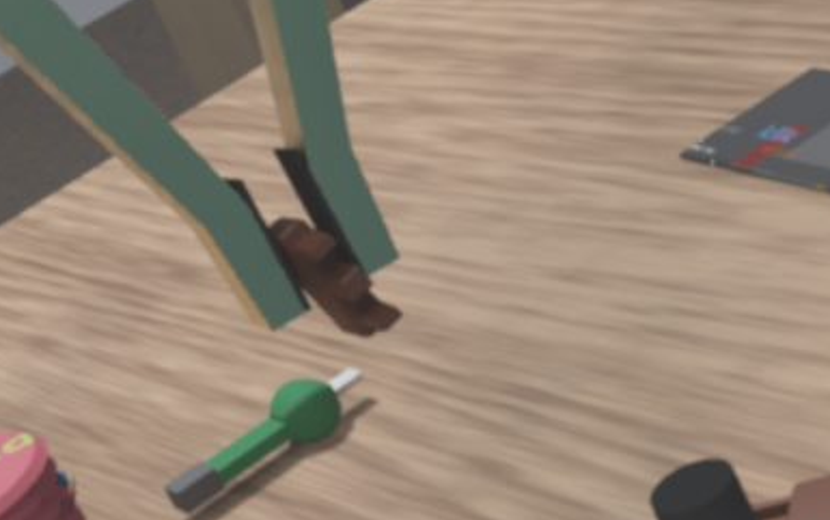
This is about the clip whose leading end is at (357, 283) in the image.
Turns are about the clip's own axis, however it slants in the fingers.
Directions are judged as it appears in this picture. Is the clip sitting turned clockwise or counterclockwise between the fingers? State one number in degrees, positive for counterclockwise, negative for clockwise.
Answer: 15

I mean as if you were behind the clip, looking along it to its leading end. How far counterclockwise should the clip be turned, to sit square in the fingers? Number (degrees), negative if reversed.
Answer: 15

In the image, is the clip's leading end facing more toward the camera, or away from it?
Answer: toward
